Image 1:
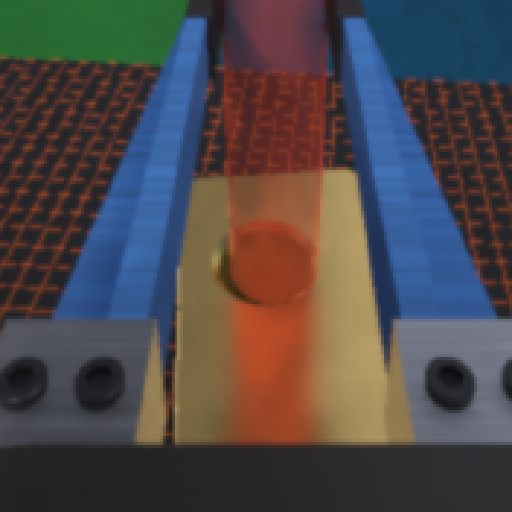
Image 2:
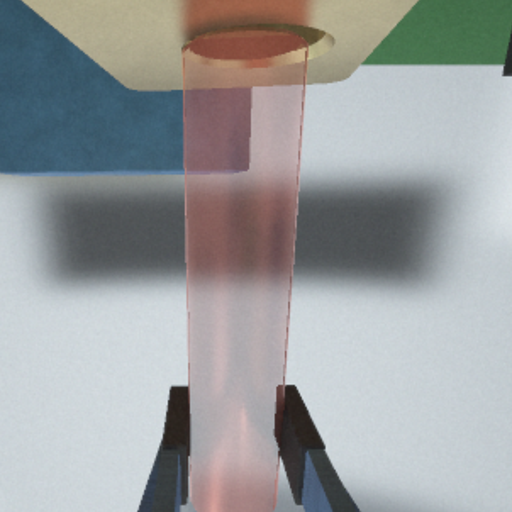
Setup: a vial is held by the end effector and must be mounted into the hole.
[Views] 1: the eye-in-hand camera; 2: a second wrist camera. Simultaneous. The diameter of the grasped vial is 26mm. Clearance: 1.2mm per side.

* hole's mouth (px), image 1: (265, 260)
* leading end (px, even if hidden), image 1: (274, 270)
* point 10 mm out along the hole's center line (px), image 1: (265, 235)
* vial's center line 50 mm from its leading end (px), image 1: (274, 133)
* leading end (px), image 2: (244, 45)
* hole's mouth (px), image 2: (256, 49)
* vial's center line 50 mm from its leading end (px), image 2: (238, 286)
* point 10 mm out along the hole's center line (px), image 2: (254, 103)
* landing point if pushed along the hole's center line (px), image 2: (244, 44)
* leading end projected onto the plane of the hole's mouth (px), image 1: (274, 270)
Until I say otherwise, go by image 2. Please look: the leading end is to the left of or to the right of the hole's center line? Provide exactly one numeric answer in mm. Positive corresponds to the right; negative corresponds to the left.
-2.5
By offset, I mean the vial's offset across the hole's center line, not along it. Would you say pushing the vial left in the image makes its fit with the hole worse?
Yes
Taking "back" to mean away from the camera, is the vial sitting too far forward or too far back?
too far forward
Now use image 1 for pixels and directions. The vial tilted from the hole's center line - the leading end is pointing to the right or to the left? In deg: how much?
0 degrees
